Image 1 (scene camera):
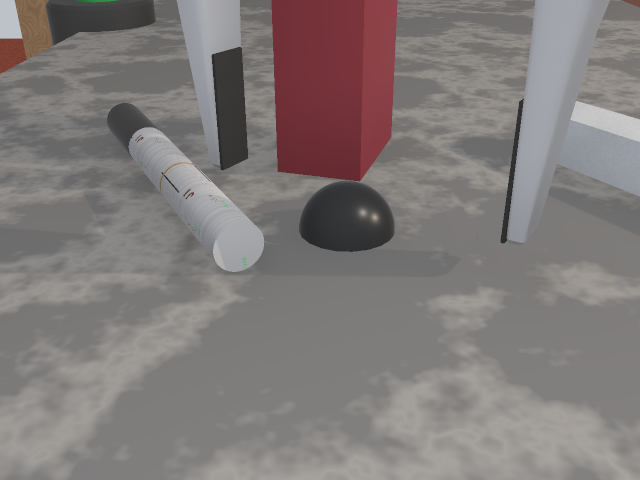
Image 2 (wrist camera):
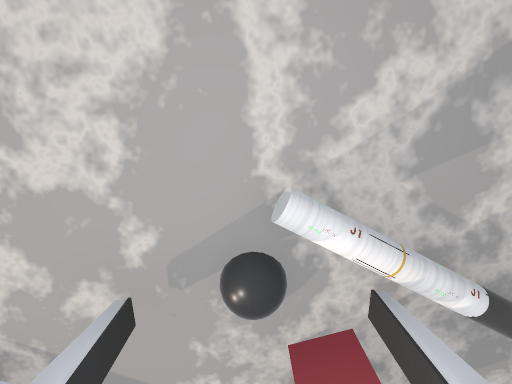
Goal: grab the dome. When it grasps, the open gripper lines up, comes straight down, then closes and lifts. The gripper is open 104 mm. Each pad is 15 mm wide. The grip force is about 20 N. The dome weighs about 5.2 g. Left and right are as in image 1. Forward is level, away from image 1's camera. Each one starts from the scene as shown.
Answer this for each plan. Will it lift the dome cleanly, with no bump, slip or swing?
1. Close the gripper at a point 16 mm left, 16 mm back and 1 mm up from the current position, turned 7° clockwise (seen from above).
No.
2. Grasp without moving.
No.
